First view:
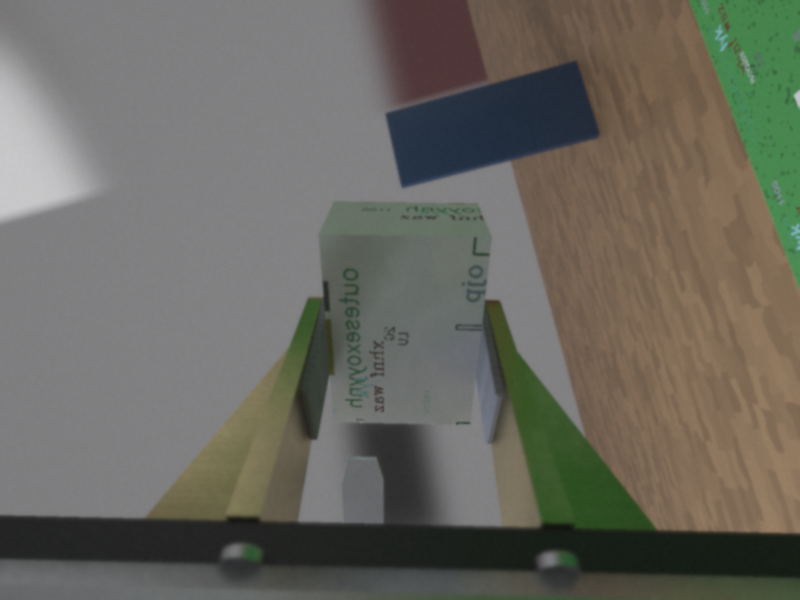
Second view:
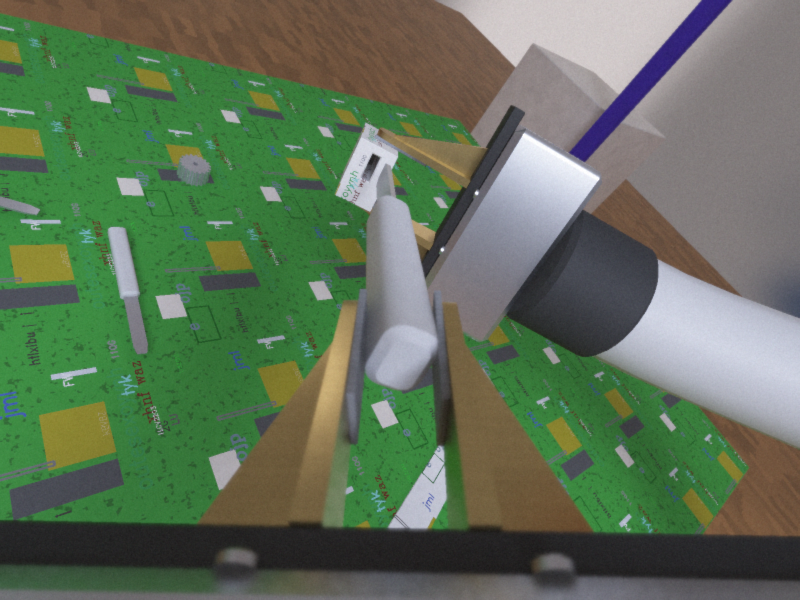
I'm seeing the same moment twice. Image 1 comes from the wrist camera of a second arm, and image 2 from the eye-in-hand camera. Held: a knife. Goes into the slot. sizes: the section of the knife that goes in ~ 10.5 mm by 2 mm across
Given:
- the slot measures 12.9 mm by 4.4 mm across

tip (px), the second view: (382, 170)
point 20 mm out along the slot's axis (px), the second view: (368, 178)
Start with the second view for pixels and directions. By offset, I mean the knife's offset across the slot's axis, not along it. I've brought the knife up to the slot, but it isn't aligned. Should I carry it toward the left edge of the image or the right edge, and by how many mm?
The left edge, 6 mm
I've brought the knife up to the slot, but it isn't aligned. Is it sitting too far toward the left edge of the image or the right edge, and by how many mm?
The right edge, 6 mm
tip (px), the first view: (362, 458)
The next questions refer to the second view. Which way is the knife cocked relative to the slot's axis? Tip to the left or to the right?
left
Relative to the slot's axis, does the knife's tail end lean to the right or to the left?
right
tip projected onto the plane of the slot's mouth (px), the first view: (360, 407)
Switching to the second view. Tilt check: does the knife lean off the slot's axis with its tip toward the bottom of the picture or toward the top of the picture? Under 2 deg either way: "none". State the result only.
none
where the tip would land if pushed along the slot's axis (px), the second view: (383, 162)
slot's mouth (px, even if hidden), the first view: (383, 395)
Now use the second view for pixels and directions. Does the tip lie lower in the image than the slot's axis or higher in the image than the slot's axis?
higher
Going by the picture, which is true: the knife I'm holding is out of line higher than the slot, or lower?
higher
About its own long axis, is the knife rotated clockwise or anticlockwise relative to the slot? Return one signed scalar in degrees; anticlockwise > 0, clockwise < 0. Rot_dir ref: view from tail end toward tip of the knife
1
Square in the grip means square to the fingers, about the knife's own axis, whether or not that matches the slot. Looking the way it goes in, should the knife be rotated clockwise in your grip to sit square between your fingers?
No
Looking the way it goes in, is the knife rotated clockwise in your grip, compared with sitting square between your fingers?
Yes
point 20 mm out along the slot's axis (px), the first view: (383, 454)
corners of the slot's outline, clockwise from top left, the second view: (372, 153), (380, 158), (368, 182), (360, 178)
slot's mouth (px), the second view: (370, 168)
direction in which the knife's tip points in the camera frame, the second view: [-0.06, -0.50, 0.86]
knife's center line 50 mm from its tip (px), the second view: (386, 208)
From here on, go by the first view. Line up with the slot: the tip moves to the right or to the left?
right
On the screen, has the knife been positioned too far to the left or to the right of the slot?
It has been positioned too far to the left.
